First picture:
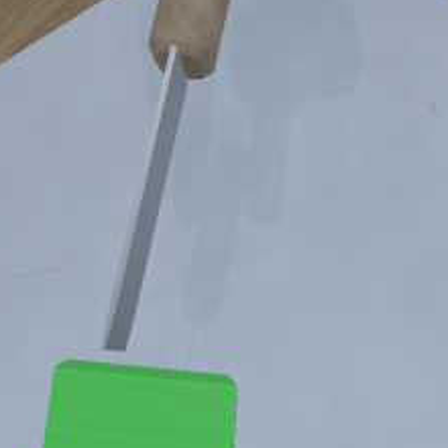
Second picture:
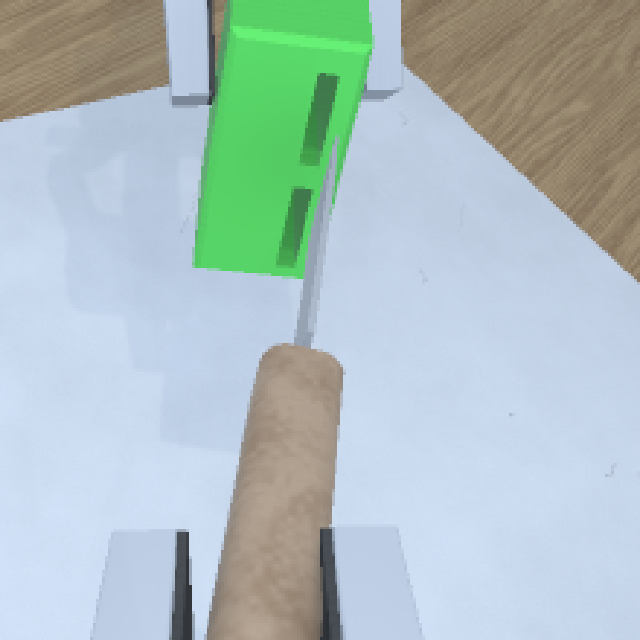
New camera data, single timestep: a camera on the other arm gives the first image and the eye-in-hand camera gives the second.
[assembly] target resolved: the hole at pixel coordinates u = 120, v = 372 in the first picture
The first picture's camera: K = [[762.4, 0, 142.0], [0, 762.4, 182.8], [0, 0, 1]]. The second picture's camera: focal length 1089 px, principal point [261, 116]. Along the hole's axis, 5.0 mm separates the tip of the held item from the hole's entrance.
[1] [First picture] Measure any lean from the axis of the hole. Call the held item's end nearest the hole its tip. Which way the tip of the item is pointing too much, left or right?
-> It points too much to the left.
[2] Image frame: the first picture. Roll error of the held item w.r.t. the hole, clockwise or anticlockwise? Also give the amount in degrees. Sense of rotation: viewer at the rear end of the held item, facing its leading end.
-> 2 degrees clockwise
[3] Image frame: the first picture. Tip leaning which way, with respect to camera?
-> Away from the camera.
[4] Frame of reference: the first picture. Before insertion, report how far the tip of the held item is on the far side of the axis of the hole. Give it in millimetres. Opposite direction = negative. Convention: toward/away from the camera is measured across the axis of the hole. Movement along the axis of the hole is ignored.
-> +11.0
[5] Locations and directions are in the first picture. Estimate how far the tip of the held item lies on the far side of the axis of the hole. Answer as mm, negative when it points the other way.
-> +11.0
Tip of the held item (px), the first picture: [114, 350]
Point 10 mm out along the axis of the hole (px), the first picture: [126, 318]
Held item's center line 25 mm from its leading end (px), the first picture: [142, 230]
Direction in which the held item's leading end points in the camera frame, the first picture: [-0.22, 0.96, -0.19]
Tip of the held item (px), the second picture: [326, 176]
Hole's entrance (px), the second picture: [318, 121]
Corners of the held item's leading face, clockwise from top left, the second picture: [335, 134], [338, 135], [317, 216], [314, 215]
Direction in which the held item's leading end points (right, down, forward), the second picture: [0.13, -0.50, 0.86]
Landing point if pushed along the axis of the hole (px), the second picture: [325, 161]
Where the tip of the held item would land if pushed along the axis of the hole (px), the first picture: [111, 376]
